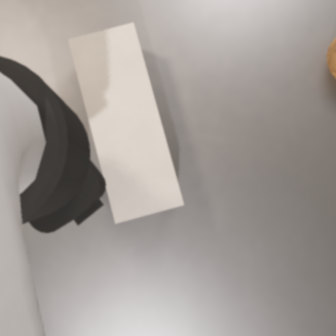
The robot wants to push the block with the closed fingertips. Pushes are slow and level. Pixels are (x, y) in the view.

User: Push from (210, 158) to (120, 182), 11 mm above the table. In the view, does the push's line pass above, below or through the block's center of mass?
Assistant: Below it

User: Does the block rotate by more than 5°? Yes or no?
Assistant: Yes
